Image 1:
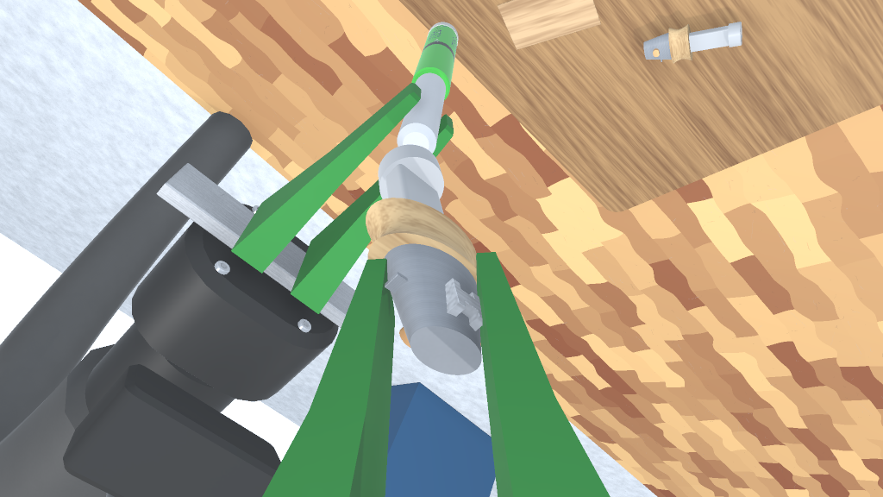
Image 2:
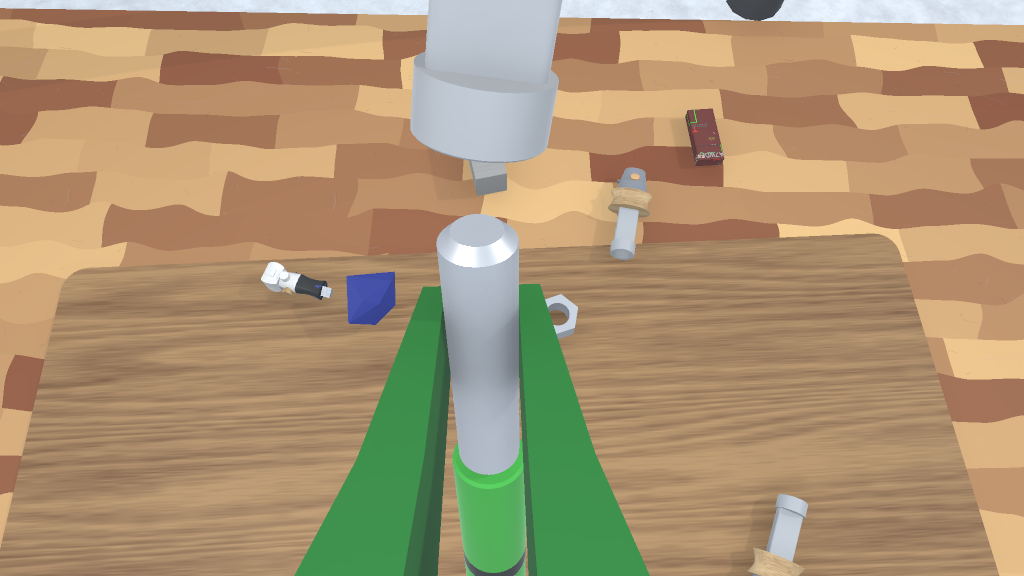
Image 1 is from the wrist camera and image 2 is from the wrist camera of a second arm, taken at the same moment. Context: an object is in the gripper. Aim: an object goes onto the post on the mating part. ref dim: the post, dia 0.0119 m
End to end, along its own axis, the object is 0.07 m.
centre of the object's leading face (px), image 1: (409, 173)
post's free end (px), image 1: (416, 144)
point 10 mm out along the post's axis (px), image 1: (412, 158)
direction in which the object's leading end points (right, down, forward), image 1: [-0.14, -0.56, 0.82]
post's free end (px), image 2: (477, 229)
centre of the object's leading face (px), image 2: (479, 135)
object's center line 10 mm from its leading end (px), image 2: (488, 53)
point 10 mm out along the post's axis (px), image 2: (473, 168)
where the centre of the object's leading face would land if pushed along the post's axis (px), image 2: (484, 236)
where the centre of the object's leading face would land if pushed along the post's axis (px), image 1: (414, 150)
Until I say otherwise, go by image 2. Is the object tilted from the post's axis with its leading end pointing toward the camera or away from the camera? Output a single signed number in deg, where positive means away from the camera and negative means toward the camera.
-7
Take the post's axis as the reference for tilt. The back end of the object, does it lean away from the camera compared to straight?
Yes
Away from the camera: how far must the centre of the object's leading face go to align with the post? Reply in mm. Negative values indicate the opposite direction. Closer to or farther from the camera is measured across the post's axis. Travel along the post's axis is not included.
+1.6
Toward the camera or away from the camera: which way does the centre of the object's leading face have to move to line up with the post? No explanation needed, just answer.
away
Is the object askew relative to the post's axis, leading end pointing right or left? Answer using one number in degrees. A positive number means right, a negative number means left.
-9
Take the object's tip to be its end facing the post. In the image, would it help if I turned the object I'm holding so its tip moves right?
Yes
